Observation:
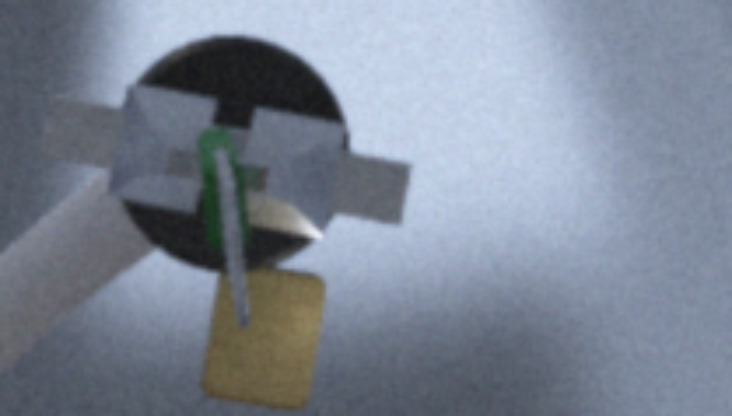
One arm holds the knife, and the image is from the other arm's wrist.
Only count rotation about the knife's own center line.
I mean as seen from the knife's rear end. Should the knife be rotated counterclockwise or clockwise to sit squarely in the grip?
Counterclockwise
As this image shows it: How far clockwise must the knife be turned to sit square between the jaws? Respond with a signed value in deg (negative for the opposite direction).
17
